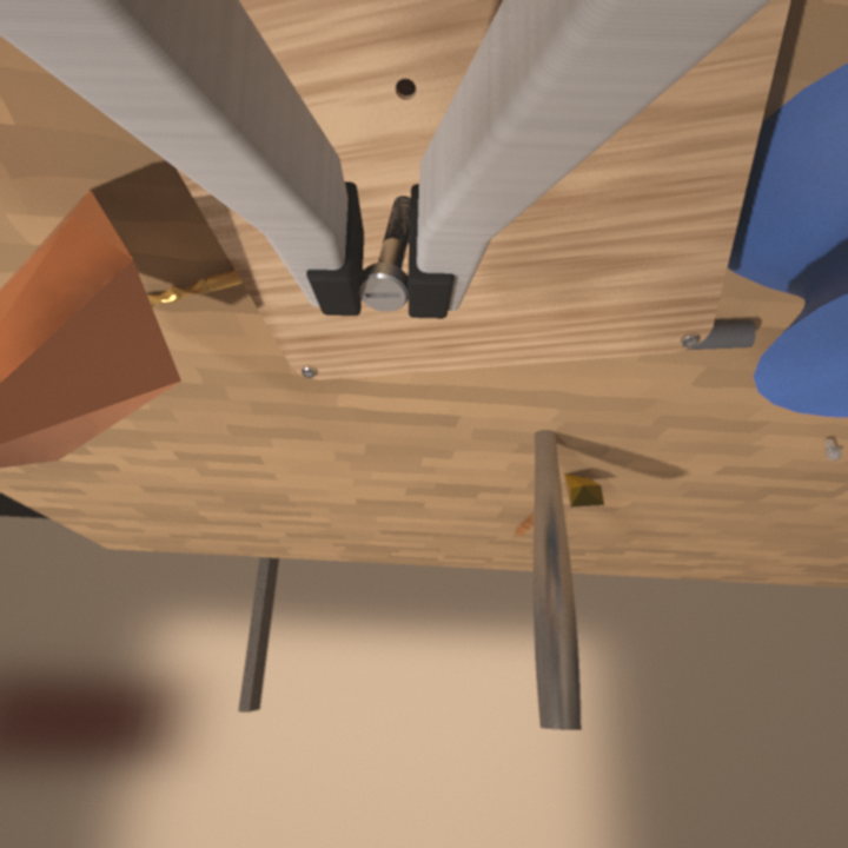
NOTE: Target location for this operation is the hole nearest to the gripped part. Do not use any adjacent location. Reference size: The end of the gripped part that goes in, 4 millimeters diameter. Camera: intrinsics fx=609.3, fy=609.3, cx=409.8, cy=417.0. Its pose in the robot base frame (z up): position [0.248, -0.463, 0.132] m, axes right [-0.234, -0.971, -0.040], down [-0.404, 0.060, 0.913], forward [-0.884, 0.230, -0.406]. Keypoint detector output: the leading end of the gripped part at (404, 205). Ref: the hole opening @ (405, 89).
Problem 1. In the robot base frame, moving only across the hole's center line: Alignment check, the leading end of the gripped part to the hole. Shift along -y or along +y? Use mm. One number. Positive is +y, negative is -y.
3.3

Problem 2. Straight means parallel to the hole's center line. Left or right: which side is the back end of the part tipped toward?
Left

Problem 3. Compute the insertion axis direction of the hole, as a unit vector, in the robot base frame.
[-0.21, 0.00, -0.98]

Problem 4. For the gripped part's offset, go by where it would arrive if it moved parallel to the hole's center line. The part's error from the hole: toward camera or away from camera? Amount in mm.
Toward camera, 0.6 mm.

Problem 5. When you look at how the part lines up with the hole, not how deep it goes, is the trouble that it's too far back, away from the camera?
No

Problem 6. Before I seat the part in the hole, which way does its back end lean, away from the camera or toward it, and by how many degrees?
Away from the camera, by 2 degrees.

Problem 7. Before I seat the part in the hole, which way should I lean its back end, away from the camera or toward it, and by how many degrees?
Toward the camera, by 2 degrees.

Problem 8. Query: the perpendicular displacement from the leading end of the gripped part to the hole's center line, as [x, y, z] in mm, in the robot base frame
[0.6, 3.3, -0.1]

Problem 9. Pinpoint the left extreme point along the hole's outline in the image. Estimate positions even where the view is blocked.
(395, 87)

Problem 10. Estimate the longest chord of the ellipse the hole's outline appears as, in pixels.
22

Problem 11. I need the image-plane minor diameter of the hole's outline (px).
21

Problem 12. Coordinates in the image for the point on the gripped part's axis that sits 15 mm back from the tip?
(389, 266)

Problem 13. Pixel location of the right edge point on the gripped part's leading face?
(416, 207)

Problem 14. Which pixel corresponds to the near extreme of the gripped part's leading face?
(406, 195)

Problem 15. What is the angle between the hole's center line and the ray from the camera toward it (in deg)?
27

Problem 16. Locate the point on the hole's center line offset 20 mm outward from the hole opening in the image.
(395, 143)

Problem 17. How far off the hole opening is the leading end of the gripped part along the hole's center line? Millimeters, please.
38.5 mm

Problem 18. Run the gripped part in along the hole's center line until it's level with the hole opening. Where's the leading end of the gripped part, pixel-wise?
(422, 89)

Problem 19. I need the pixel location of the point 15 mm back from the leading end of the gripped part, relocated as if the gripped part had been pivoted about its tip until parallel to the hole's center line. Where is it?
(395, 265)
